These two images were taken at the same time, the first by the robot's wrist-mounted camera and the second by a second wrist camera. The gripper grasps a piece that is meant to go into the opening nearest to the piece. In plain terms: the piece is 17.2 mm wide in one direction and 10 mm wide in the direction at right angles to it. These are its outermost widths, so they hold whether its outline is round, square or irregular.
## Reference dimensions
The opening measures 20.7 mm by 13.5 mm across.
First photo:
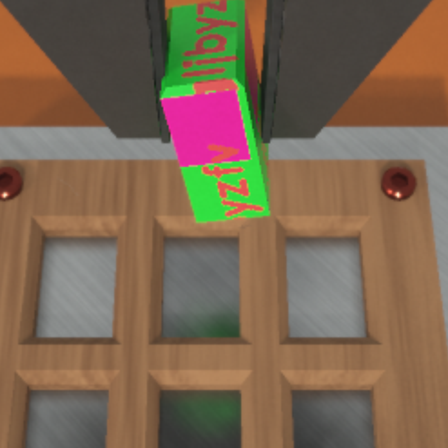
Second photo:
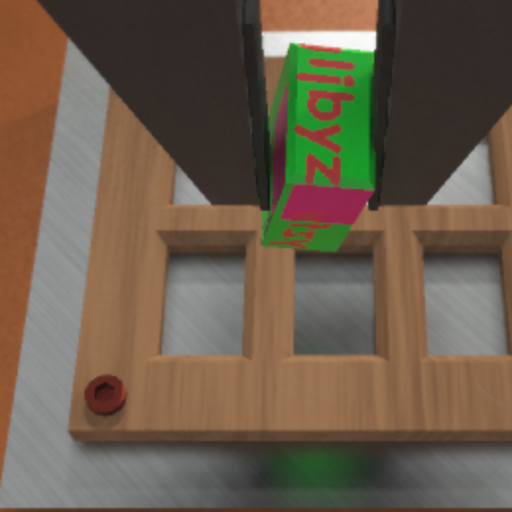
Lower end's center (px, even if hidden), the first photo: (234, 177)
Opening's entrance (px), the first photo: (200, 277)
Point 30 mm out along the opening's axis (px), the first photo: (197, 191)
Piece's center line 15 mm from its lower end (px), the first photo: (216, 99)
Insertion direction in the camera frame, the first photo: [0.00, 0.46, 0.89]
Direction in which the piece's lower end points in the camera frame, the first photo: [0.17, 0.63, 0.75]
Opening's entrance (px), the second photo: (334, 293)
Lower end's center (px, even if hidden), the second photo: (299, 190)
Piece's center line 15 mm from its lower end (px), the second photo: (318, 146)
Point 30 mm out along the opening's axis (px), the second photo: (337, 191)
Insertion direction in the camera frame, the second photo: [0.00, 0.46, 0.89]
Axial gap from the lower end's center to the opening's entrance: 32 mm
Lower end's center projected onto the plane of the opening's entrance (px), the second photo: (302, 300)
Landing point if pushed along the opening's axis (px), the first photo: (231, 271)
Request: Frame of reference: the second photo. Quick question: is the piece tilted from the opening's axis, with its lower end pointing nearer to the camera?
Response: No
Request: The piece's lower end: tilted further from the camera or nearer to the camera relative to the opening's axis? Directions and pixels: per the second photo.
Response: Further
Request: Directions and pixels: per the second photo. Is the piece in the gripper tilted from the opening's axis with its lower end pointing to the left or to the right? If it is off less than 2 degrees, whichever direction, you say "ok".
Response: Left
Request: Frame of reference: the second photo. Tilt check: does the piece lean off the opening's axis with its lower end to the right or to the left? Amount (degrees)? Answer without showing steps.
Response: 10 degrees left
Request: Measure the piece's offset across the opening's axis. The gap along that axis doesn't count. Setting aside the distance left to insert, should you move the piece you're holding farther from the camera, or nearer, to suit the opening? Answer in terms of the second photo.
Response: Farther
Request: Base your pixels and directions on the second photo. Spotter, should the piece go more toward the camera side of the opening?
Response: No
